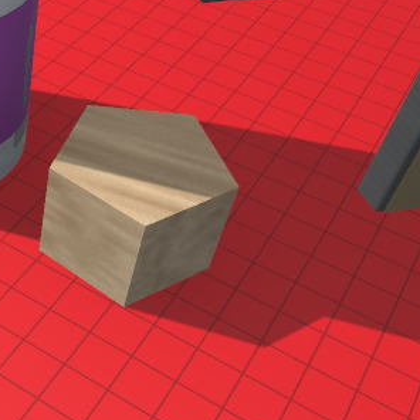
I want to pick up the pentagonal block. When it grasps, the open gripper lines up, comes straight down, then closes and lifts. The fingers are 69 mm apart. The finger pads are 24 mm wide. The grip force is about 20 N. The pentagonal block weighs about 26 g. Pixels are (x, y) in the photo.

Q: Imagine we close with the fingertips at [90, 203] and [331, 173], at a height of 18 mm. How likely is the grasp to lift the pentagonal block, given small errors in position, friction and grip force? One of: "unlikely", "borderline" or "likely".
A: unlikely
